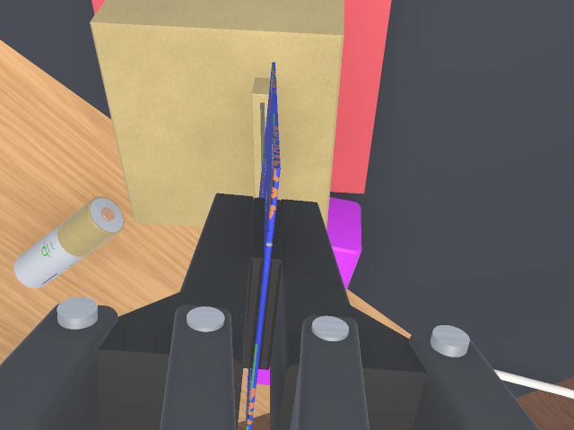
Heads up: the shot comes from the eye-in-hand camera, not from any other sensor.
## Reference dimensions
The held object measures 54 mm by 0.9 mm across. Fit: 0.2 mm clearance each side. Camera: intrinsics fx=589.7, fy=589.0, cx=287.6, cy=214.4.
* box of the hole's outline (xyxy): [260, 105, 265, 228]
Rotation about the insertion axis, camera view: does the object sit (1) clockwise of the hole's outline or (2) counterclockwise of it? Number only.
1
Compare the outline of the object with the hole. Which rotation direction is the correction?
Counterclockwise
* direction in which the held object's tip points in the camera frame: [-0.03, -0.41, 0.91]
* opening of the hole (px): [263, 172]
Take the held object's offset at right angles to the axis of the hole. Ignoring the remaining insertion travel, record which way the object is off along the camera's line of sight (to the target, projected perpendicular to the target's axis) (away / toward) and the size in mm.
Toward, 19 mm
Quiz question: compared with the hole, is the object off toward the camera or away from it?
Toward it
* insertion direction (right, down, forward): [0.08, -0.68, 0.73]
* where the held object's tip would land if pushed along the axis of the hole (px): [269, 125]
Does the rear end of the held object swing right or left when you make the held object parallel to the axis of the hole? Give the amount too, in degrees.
3 degrees left
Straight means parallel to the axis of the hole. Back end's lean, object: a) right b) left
a
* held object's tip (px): [264, 155]
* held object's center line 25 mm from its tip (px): [263, 186]
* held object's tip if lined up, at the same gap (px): [258, 203]
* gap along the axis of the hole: 15 mm
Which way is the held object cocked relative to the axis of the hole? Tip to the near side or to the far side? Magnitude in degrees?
19 degrees to the far side
